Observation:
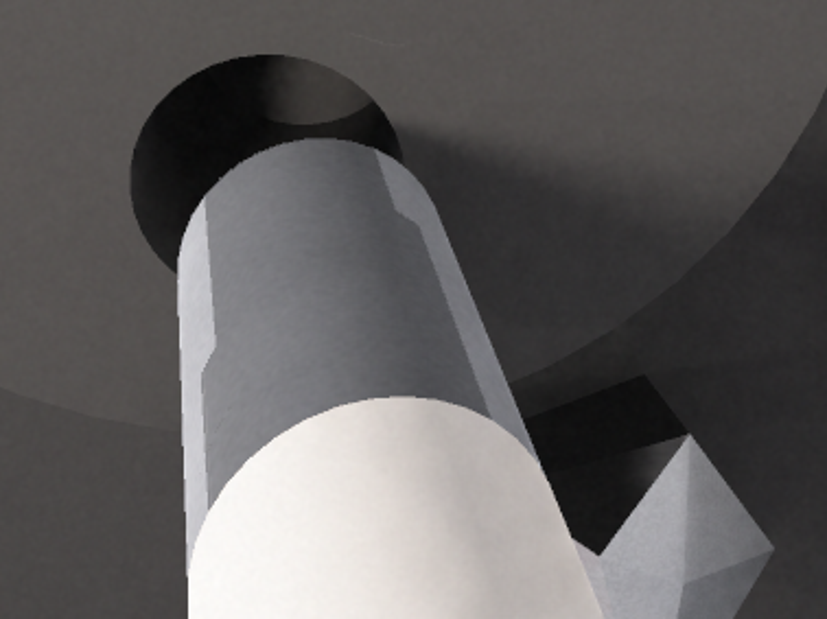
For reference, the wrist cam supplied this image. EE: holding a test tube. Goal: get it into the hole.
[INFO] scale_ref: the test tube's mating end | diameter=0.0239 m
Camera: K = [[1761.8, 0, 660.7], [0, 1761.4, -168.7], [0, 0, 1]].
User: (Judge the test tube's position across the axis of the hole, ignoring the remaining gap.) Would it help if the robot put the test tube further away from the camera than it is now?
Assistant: No
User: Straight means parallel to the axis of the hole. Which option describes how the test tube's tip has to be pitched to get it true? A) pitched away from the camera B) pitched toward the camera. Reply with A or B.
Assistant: B
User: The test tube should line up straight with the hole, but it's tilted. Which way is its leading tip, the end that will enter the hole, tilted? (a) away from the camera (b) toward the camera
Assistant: a
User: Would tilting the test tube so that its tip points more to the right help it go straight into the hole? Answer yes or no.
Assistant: yes
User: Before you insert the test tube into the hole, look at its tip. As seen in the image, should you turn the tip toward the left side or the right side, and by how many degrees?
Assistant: The right side, 8.0 degrees
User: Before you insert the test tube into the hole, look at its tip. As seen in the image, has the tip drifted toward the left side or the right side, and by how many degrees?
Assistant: The left side, 8.0 degrees
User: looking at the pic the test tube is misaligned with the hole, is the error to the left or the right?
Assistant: to the right
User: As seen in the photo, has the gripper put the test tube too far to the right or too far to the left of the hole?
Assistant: It has put it too far to the right.
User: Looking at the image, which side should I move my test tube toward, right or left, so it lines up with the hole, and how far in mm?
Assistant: Left, 5.3 mm
